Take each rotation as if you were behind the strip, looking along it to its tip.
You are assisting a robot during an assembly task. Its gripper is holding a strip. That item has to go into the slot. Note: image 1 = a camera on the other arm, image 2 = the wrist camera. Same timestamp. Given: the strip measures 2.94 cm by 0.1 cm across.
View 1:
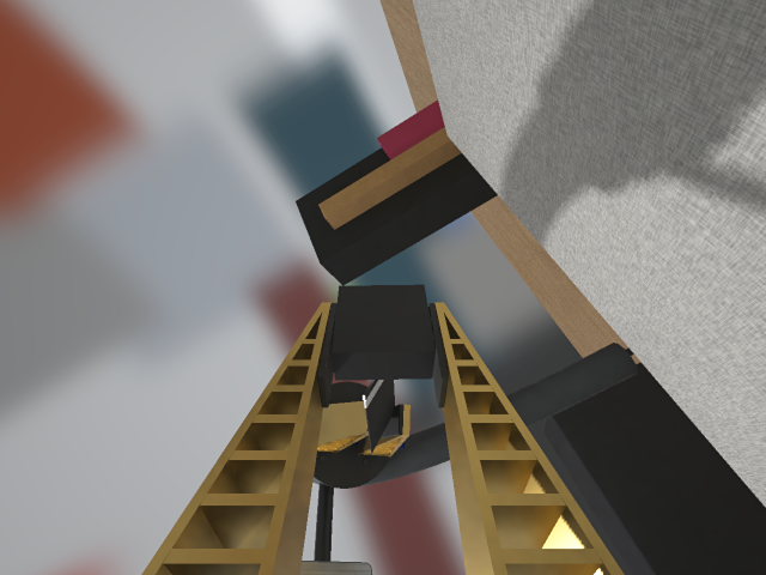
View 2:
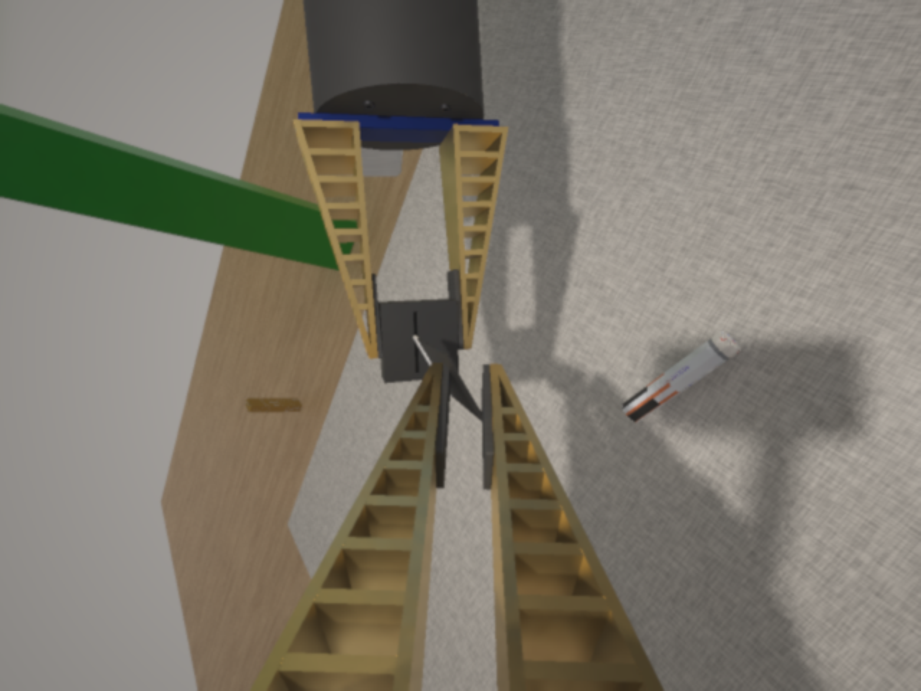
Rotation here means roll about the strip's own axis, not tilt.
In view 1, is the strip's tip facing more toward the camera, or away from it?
Toward
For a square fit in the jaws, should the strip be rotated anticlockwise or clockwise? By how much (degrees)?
Clockwise, 31°
